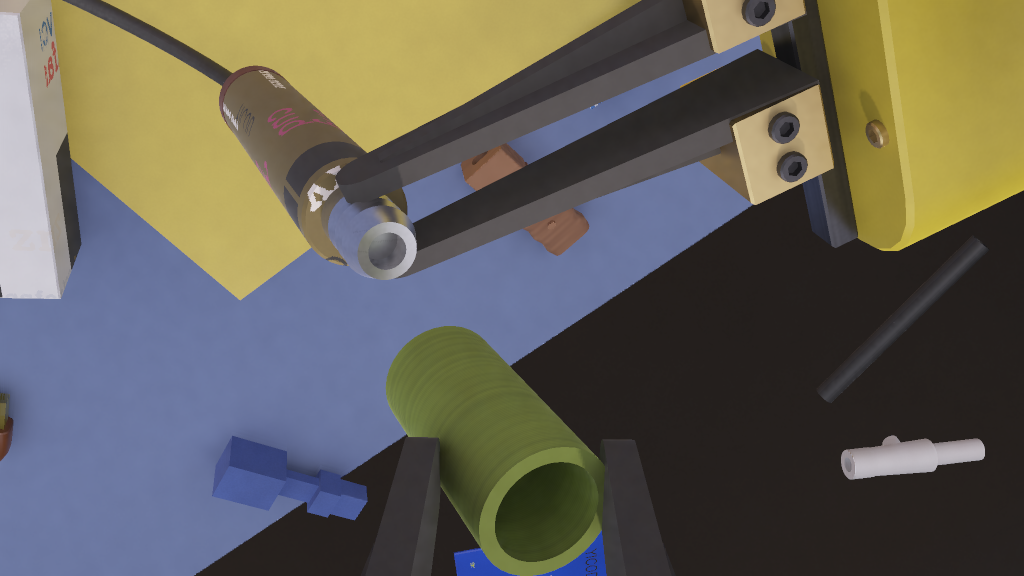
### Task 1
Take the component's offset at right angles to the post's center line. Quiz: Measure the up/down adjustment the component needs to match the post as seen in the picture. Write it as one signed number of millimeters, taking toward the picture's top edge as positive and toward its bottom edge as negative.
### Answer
+12 mm

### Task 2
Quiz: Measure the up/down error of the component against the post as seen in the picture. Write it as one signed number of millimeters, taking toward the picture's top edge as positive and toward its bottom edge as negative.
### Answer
-12 mm

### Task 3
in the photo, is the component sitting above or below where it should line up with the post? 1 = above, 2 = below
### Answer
2
